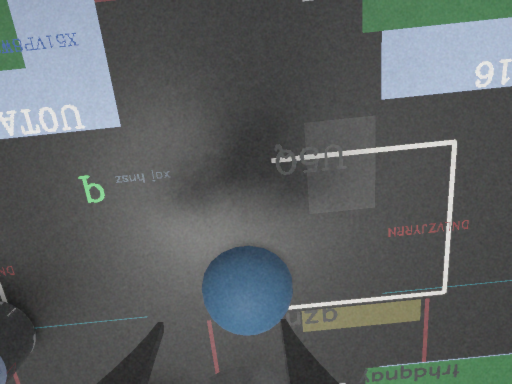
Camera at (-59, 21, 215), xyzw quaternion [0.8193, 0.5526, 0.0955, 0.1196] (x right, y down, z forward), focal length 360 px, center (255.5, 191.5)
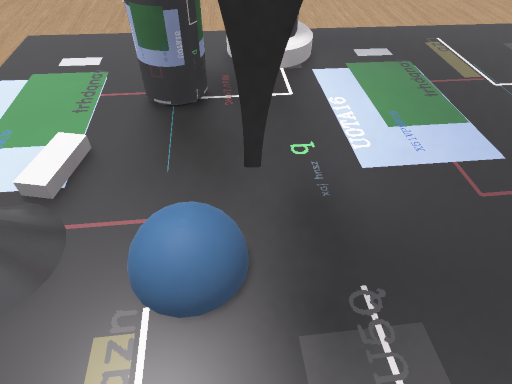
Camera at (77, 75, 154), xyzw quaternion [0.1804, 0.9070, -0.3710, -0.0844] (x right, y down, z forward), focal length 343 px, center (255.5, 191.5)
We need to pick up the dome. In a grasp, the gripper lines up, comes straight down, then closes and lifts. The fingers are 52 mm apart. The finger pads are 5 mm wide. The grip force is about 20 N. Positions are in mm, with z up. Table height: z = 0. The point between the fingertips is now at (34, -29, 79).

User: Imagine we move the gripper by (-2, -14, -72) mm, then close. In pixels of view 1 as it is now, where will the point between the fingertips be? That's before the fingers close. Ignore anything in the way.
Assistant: (207, 255)

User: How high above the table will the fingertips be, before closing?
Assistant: 8 mm

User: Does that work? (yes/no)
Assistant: no
